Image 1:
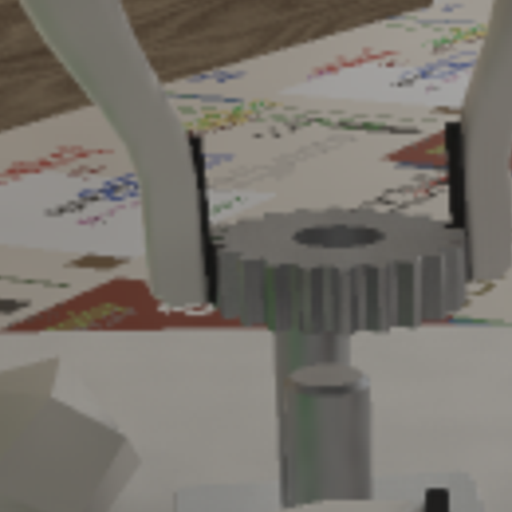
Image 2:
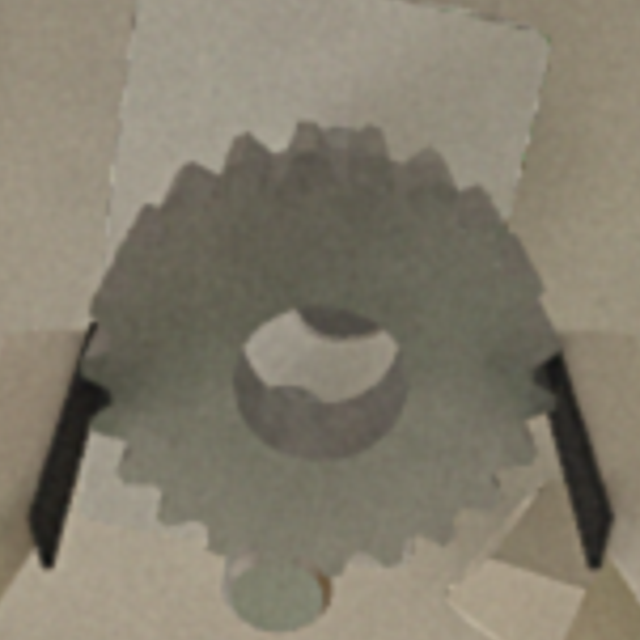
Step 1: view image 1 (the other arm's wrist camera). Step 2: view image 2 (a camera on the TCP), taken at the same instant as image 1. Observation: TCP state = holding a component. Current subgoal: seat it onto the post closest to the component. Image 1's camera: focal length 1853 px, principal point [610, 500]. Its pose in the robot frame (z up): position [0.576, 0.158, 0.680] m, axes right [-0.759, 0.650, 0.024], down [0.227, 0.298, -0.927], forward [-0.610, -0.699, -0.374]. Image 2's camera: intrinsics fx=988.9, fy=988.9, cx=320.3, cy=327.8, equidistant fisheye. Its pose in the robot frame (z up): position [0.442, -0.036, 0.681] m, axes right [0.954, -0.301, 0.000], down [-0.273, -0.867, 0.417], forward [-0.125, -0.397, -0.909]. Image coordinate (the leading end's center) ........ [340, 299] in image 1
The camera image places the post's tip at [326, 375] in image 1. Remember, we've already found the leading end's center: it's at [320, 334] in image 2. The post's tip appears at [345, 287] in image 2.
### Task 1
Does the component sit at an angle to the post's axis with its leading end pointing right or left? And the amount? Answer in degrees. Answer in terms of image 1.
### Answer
0°

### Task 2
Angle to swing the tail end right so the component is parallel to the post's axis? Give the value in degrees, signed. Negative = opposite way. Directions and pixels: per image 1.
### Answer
0
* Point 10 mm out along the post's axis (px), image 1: [324, 311]
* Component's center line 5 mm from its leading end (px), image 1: [339, 266]
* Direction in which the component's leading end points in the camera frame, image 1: [-0.02, 0.93, 0.37]
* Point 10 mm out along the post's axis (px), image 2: [347, 331]
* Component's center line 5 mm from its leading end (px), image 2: [320, 360]
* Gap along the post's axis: 0.0118 m
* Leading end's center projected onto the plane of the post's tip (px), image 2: [320, 283]
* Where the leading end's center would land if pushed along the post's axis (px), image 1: [343, 374]

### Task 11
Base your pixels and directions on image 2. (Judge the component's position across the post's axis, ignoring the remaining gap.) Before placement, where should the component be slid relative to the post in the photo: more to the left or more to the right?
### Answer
It should be slid more to the right.
